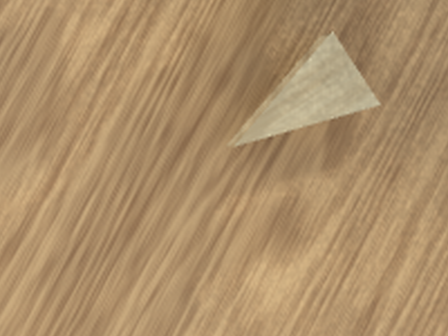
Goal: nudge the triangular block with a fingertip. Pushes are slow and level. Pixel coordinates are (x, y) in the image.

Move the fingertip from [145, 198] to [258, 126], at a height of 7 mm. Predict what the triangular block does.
It slides along with almost no turn.
